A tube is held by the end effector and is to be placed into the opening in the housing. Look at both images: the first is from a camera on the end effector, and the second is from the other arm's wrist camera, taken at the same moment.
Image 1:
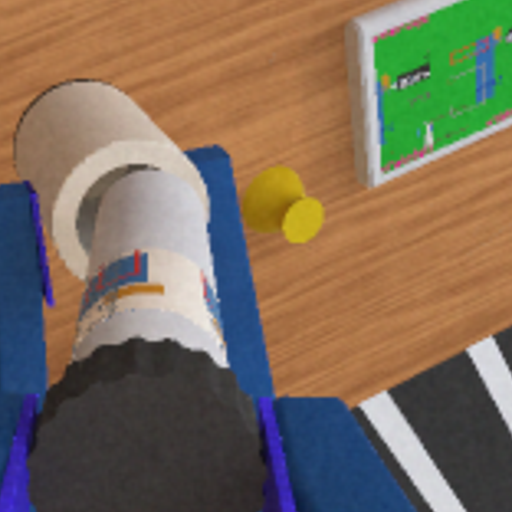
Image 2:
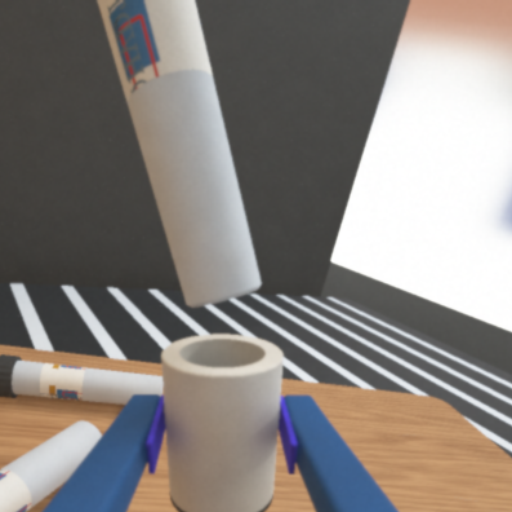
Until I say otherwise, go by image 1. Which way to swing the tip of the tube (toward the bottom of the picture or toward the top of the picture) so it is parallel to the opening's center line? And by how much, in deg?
up, 6.0°
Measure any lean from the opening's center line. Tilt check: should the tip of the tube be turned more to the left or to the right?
left
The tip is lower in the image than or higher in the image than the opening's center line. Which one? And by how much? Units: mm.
higher, 5 mm
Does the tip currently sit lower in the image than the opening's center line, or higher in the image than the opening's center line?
higher
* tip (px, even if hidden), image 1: [151, 222]
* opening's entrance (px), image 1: [132, 219]
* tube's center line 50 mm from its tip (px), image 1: [149, 309]
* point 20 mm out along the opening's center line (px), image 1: [157, 255]
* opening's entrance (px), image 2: [222, 352]
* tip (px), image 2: [224, 297]
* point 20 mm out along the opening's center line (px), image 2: [222, 282]
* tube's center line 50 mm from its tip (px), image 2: [173, 104]
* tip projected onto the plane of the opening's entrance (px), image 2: [224, 346]
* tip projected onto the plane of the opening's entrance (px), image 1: [132, 197]
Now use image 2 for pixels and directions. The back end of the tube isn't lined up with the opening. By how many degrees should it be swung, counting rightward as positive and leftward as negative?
+15.6°
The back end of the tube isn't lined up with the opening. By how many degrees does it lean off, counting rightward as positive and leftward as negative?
-15.6°
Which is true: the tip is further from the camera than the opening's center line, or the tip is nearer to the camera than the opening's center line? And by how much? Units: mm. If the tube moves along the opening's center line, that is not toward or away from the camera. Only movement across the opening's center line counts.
further, 5 mm
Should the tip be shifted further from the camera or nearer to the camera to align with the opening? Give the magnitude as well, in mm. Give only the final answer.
nearer, 5 mm
